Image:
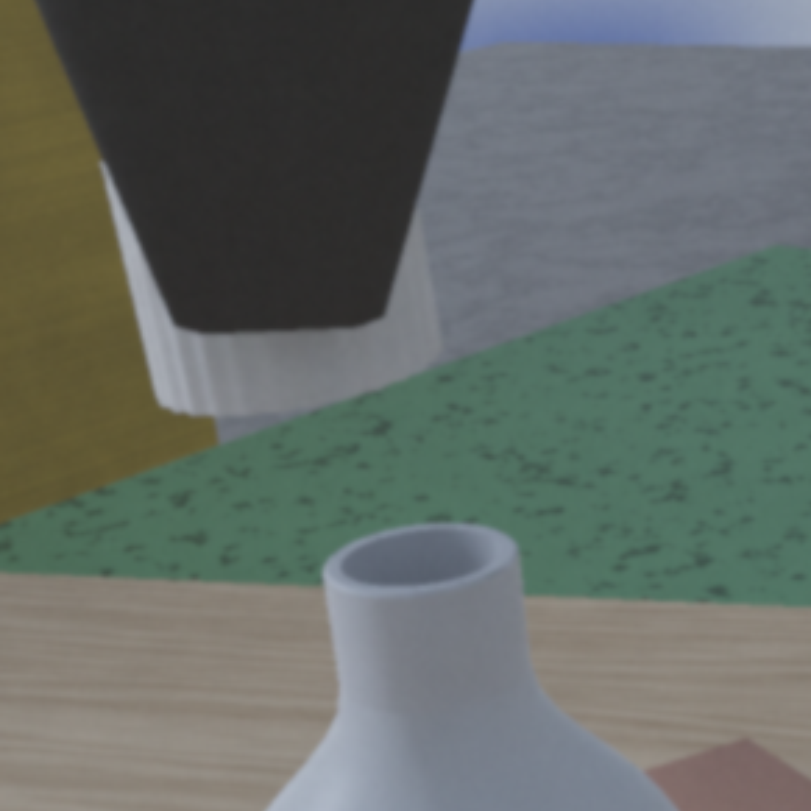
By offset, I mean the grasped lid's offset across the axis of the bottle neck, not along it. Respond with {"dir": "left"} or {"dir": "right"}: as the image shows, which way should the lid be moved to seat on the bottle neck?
{"dir": "right"}

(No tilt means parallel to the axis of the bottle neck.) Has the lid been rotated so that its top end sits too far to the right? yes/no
no

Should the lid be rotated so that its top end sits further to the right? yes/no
yes
